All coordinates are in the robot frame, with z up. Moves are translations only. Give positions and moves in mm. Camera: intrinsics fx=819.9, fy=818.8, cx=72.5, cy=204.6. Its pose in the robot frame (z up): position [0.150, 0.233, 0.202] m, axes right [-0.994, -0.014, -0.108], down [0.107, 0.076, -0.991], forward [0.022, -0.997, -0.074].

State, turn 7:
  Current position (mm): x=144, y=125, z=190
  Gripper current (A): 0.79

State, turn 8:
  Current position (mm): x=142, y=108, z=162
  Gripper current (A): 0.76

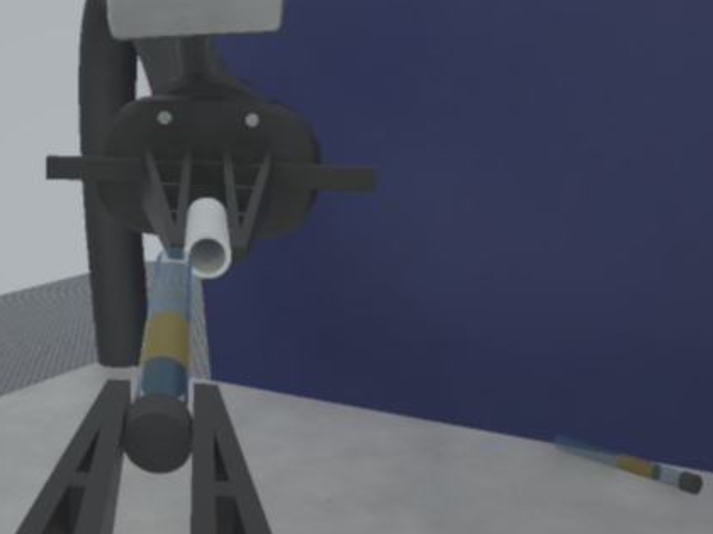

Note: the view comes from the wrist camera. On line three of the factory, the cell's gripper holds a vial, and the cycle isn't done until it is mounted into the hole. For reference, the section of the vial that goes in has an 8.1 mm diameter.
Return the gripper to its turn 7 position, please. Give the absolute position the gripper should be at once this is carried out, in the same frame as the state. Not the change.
x=144, y=125, z=190

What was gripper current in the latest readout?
0.76 A

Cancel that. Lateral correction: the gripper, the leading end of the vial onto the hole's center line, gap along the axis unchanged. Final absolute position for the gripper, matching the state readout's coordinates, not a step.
x=135, y=109, z=158
